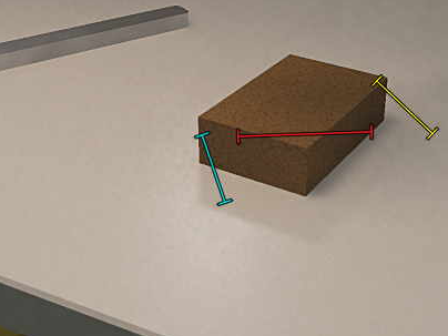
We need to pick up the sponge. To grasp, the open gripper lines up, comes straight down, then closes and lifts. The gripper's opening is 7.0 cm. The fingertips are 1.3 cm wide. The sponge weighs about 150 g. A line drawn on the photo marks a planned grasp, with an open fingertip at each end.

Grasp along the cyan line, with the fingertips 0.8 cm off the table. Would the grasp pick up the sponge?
No.
